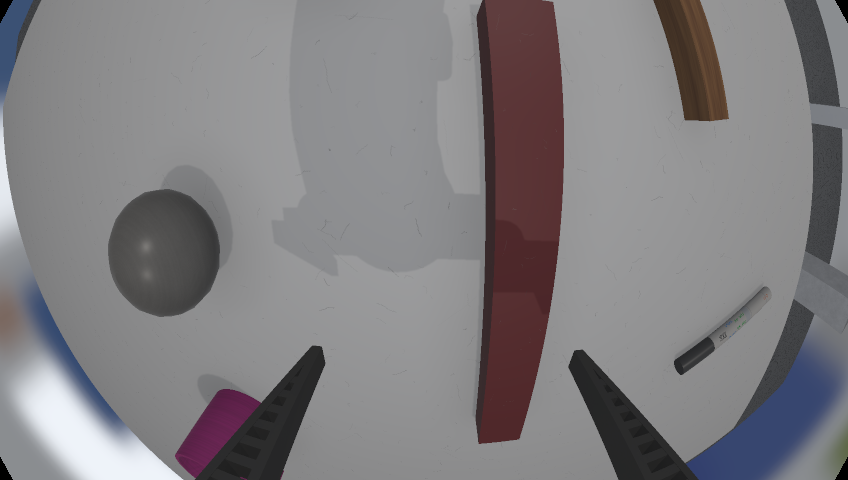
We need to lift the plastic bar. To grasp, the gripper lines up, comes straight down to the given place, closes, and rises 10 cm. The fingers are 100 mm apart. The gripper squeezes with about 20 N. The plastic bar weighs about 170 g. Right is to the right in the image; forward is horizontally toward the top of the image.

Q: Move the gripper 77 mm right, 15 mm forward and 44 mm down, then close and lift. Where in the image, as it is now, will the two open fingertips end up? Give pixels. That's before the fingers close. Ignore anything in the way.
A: [502, 275] and [654, 274]

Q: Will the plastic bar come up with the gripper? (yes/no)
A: no
